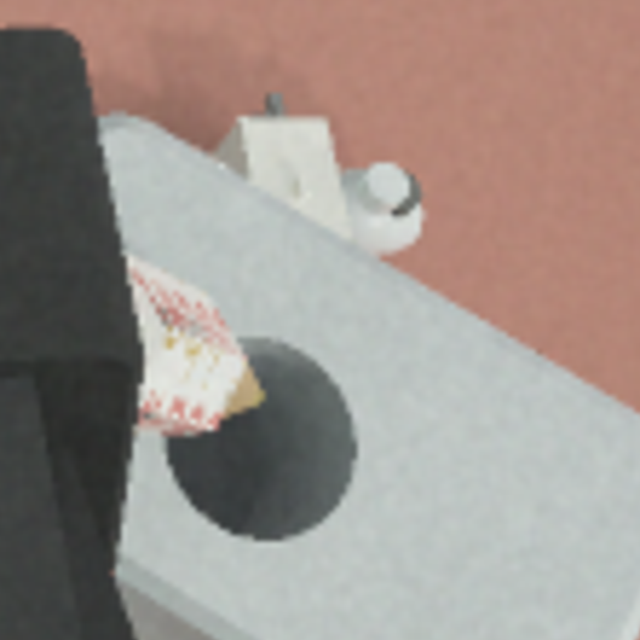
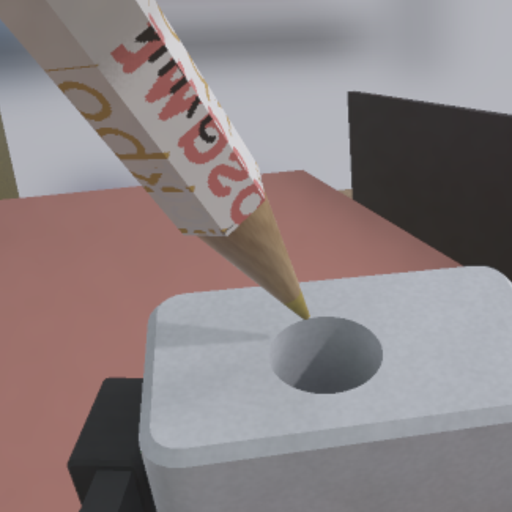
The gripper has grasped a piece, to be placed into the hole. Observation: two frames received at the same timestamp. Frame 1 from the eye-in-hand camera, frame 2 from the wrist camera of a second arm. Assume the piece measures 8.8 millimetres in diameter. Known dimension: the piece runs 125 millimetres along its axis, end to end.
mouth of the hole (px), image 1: [259, 437]
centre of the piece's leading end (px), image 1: [256, 395]
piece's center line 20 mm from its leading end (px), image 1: [168, 360]
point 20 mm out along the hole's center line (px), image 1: [333, 408]
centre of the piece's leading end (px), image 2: [306, 316]
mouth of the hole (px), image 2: [326, 352]
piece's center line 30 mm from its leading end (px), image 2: [151, 103]
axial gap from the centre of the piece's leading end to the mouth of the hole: 4.3 mm
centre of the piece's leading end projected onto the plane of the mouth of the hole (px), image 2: [307, 346]
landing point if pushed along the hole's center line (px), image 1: [242, 402]
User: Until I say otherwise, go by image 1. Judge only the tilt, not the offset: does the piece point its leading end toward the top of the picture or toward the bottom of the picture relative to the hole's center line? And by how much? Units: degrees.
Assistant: down, 0.7 degrees
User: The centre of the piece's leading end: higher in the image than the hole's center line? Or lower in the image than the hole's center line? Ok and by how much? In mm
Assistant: higher, 2.2 mm
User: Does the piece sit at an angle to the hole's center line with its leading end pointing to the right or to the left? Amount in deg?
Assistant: right, 26.2 degrees
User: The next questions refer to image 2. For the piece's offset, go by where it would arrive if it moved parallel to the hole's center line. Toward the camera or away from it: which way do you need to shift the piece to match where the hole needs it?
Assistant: Toward
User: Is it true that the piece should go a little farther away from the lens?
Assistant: No
